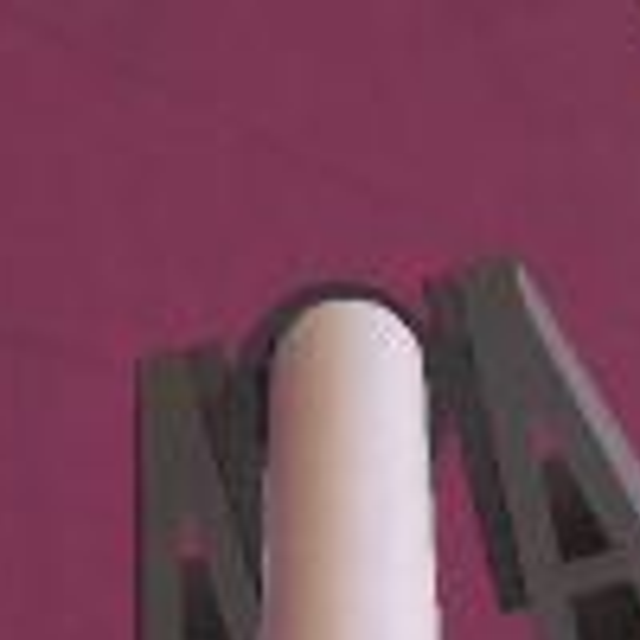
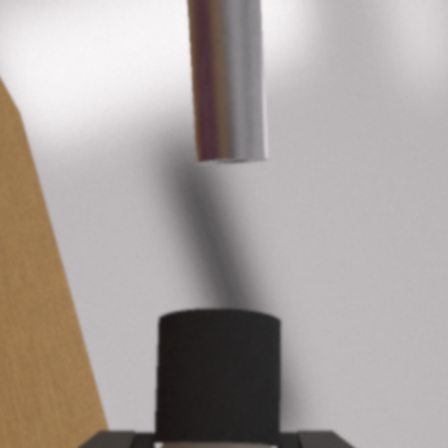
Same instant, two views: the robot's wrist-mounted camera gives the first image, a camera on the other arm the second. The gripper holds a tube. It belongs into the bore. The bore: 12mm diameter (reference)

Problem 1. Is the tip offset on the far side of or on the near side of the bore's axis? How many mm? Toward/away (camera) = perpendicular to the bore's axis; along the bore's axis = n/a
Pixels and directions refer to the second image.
2 mm to the far side
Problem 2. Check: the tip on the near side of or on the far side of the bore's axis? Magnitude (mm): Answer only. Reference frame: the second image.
2 mm to the far side
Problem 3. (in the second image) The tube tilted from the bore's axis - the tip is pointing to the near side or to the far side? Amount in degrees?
20.5° to the far side
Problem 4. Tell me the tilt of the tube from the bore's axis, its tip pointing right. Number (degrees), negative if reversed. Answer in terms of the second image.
4.4
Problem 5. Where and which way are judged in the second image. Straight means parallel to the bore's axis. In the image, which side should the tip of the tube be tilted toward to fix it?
Left
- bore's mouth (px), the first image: (339, 402)
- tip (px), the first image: (347, 377)
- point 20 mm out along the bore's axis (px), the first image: (336, 410)
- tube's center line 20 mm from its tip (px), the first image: (348, 524)
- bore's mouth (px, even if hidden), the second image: (219, 321)
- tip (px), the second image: (232, 161)
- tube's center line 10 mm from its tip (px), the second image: (227, 77)
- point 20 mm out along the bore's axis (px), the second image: (223, 163)
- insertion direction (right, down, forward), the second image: [-0.02, 0.99, -0.14]
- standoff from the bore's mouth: 21 mm
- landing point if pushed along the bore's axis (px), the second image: (228, 324)
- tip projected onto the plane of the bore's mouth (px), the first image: (349, 372)
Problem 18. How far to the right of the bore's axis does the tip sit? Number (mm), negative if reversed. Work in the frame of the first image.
1
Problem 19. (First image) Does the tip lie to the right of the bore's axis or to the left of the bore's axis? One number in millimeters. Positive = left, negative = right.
-1
